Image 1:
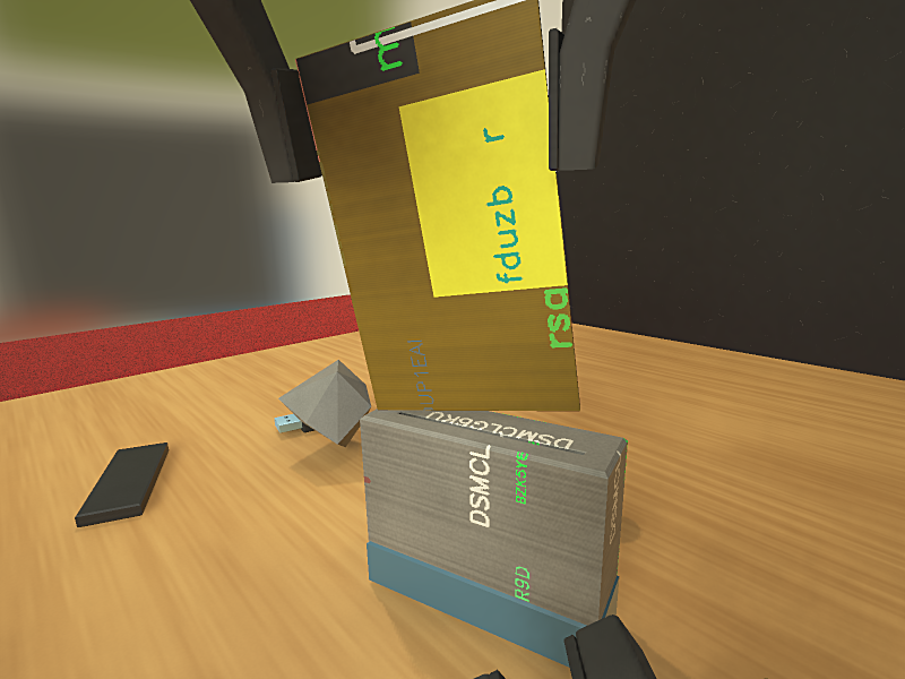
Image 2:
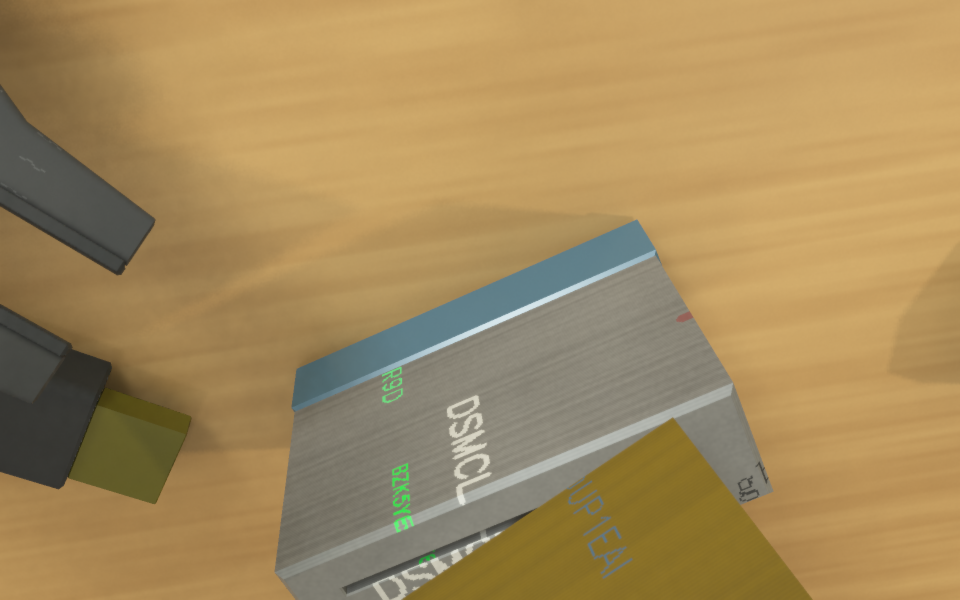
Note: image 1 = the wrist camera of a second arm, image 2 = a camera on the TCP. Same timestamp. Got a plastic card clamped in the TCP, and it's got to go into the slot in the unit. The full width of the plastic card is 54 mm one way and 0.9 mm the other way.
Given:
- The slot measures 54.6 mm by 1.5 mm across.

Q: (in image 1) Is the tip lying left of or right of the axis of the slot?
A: left
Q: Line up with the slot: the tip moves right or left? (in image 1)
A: right
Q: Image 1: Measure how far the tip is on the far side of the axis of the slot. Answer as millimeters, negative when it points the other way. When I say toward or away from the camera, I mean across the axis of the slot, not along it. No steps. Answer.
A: -5.6
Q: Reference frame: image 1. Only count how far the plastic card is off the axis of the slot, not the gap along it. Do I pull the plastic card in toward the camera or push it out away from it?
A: Push it out away from the camera, 5.6 mm.
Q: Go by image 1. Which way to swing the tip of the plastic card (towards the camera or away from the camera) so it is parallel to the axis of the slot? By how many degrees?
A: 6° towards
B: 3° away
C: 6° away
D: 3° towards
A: D
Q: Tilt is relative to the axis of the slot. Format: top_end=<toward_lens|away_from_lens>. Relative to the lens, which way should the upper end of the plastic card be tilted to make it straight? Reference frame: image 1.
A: top_end=away_from_lens
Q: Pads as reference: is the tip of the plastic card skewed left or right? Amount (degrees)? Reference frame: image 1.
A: 7° right
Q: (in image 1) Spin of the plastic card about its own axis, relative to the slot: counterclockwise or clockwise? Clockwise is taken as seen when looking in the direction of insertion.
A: counterclockwise
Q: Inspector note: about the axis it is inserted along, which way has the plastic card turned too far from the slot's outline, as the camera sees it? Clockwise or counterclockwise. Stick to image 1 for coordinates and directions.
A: counterclockwise
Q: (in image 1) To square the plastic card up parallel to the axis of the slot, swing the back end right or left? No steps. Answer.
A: right
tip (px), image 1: (471, 410)
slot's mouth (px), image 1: (482, 430)
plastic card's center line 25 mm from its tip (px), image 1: (454, 314)
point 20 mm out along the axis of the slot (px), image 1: (482, 358)
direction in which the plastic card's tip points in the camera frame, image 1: [0.16, 0.94, 0.29]
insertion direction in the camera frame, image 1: [0.02, 0.97, 0.26]
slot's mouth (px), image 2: (514, 522)
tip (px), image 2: (504, 532)
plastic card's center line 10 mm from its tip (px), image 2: (519, 578)
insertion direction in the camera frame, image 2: [-0.10, -0.47, 0.88]
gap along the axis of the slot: 8.2 mm
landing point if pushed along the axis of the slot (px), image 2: (497, 492)
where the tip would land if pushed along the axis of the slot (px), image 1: (471, 440)
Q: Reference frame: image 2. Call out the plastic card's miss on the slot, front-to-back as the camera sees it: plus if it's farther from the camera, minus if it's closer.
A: -6.1 mm
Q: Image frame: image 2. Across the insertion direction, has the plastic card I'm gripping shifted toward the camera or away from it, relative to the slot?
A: It has shifted toward the camera.
